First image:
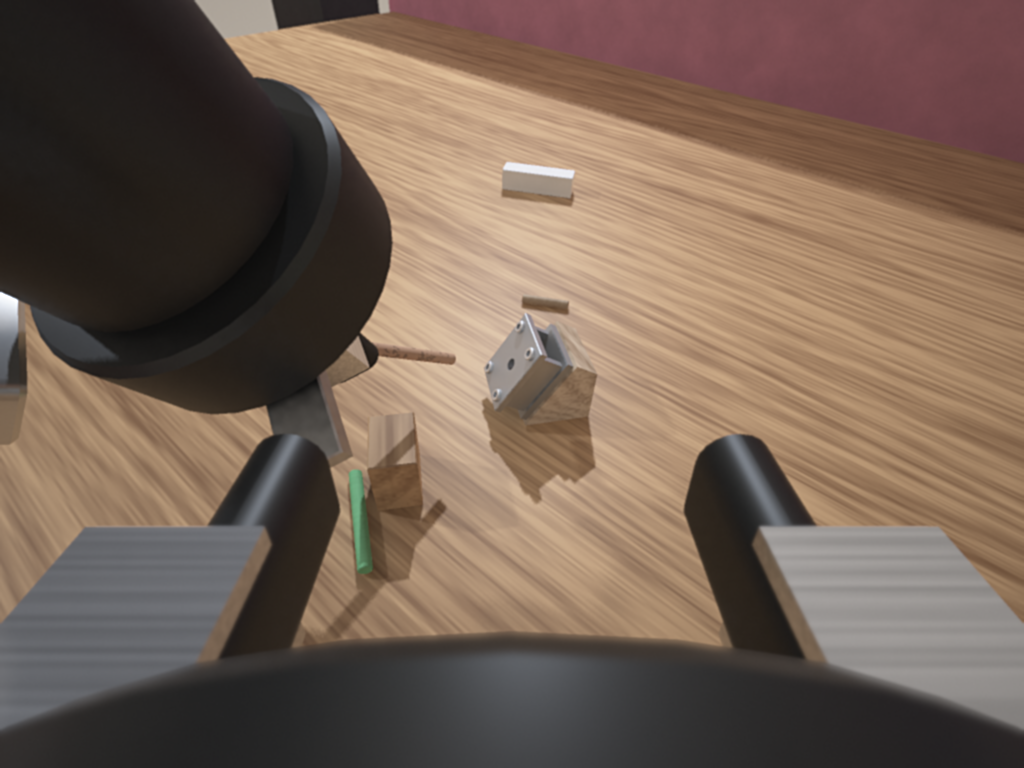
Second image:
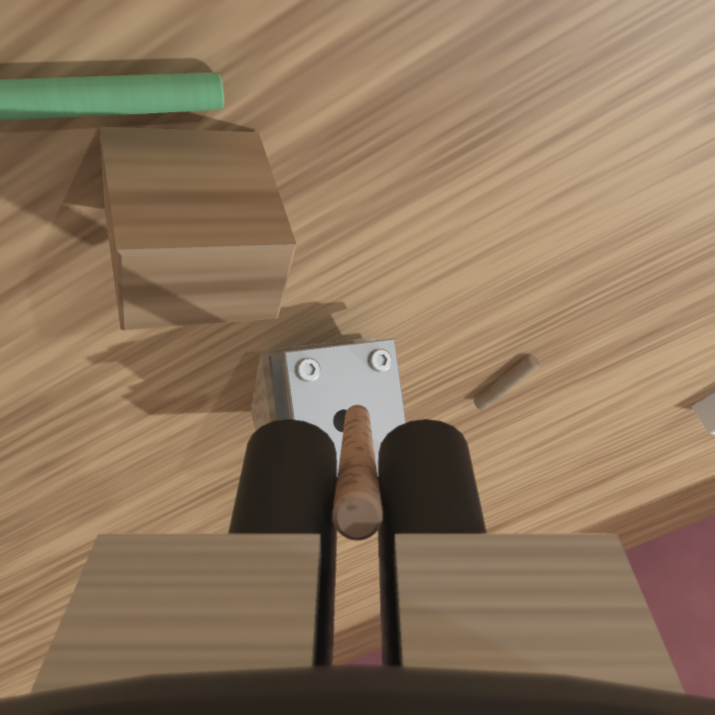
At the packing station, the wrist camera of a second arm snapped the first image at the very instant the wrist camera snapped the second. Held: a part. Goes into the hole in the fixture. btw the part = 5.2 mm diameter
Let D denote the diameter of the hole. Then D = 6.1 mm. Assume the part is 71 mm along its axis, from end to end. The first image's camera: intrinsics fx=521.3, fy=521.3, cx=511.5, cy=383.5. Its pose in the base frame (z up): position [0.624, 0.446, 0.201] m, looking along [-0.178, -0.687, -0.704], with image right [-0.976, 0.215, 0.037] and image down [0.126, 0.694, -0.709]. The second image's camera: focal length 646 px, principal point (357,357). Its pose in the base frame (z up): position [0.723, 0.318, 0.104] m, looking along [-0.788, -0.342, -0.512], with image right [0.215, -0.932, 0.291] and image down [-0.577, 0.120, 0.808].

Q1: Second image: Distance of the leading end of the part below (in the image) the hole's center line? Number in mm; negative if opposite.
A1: -1.3

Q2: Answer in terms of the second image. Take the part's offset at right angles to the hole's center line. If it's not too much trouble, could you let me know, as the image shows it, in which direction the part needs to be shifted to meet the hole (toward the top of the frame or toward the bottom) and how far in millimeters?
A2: Toward the bottom of the frame, 1.3 mm

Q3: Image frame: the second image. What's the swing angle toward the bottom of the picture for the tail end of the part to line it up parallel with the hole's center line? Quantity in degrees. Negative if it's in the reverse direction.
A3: -9

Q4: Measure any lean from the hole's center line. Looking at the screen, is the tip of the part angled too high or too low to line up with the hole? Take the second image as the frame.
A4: Too high

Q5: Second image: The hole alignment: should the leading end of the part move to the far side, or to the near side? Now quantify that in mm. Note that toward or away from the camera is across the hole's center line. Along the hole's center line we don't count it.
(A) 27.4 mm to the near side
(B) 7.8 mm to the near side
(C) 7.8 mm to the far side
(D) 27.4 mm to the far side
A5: C

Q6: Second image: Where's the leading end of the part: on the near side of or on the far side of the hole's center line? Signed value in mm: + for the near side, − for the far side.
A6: +7.8

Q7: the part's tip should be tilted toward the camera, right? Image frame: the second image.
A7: yes

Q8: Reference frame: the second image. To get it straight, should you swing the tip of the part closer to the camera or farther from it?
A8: closer
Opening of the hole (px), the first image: (510,364)
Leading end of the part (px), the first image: (452,359)
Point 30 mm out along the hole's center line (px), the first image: (457,345)
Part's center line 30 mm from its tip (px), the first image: (398,352)
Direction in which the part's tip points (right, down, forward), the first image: [0.64, 0.06, 0.77]
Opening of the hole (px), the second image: (343,420)
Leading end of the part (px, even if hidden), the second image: (357,416)
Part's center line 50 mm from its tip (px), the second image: (357,470)
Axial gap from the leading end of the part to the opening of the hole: 32.1 mm
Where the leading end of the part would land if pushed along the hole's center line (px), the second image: (315,413)
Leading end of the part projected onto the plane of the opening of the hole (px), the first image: (510,378)

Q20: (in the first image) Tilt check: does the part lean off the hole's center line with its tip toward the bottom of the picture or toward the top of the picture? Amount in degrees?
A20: Up, 8°

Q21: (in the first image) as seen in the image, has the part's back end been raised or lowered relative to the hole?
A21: it's been lowered.
